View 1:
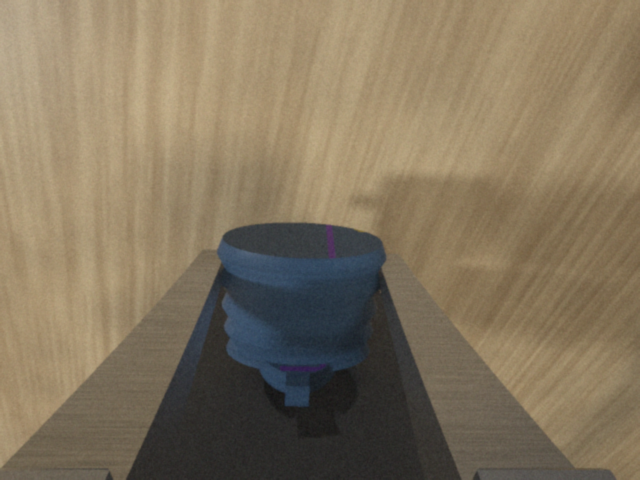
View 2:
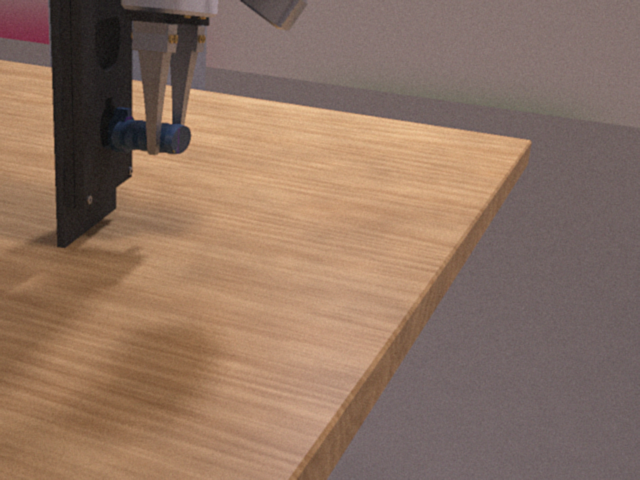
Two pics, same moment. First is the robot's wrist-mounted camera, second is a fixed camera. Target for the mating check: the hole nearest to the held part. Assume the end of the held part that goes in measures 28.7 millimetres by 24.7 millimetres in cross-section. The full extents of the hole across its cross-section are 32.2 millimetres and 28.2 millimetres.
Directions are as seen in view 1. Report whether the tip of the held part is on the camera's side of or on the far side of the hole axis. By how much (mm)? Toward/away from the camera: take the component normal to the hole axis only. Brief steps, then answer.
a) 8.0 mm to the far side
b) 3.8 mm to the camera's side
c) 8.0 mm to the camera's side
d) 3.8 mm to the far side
View 1: leading end at (297, 362), hole at (312, 378)
View 2: leading end at (115, 132), hole at (109, 126)
Let g be the gap along the axis, d the offset away from view 1's camera, and s the offset to the right in view 1
s ≈ -4.7 mm
In view 1 it looks 4.5 mm out along the axis: 0.63 g + 0.78 d + 0.02 s = 4.5
In view 2 it looks 4.2 mm out along the axis: 0.93 g + 0.04 d - 0.36 s = 4.2
Solving: g = 2.5 mm, d = 3.8 mm
Final answer: d
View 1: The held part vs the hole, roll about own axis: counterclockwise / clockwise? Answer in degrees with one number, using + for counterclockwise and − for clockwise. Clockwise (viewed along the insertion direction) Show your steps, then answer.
Across its leading end, its midline runs from (261, 361) to (334, 363)
Matched to the hole, that would run from (260, 364) to (333, 360)
So it's rolled about 6° clockwise
Final answer: -6
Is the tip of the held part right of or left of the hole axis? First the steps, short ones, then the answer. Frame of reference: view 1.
Leading end at (297, 362), hole at (312, 378)
Gap along the axis ≈ 2.5 mm
Pushed straight in, it lands at (297, 367)
Its miss has a component of 15.0 px left
Scale that way ≈ 3.16 px/mm
Offset = 15.0 / 3.16 = 4.7 mm
Final answer: left
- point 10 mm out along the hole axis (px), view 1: (313, 355)
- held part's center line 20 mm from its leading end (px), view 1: (300, 314)
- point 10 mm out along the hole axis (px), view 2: (123, 128)
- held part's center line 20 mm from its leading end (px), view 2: (144, 135)
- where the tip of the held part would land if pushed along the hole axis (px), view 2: (111, 132)
